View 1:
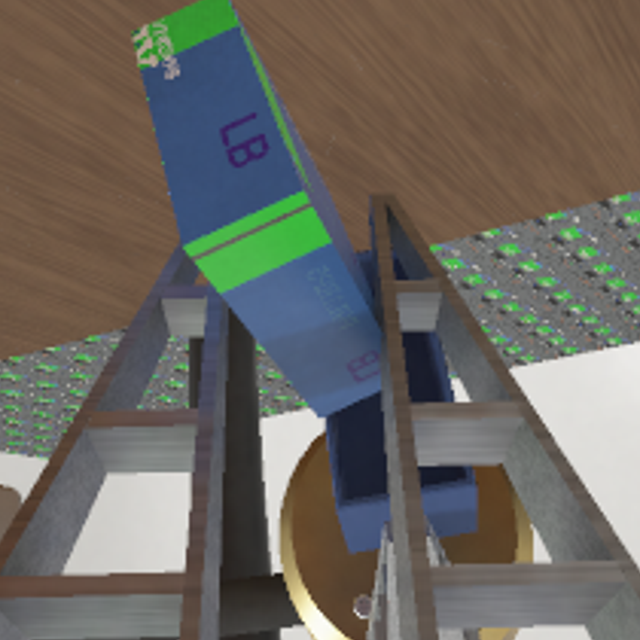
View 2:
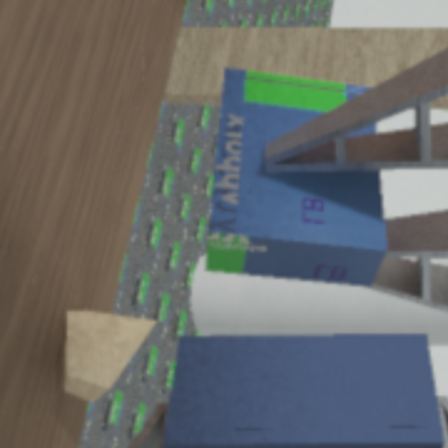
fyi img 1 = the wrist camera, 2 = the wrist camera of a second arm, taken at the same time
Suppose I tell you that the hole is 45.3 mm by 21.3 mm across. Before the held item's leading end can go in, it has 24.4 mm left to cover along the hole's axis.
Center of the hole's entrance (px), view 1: [380, 360]
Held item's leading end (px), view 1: [323, 292]
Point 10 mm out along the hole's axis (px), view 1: [376, 335]
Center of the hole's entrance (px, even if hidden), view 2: [303, 370]
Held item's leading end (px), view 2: [294, 261]
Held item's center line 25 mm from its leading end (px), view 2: [294, 177]
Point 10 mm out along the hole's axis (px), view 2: [303, 333]
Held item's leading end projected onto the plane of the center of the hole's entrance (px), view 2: [293, 347]
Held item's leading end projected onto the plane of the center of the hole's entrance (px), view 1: [338, 357]
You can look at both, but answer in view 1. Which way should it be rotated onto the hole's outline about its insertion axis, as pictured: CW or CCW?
CW
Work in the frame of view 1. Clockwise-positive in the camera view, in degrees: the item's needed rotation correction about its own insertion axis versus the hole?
11°
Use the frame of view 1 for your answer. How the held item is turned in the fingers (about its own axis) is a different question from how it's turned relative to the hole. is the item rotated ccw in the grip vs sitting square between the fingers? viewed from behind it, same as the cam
yes
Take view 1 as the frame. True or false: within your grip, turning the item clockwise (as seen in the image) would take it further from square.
False
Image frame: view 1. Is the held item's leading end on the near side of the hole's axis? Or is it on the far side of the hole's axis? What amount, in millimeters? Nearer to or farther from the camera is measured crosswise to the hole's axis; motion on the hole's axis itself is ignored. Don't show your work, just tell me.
2.1 mm to the far side
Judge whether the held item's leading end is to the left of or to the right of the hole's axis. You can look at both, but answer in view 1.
Left
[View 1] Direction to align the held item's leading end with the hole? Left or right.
Right
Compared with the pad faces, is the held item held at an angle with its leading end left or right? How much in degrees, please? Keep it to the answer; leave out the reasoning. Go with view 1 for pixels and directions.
17° right
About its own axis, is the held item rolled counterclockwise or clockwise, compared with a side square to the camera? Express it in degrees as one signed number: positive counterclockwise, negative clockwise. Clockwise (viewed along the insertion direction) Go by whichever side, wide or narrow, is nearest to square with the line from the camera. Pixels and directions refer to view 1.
-10
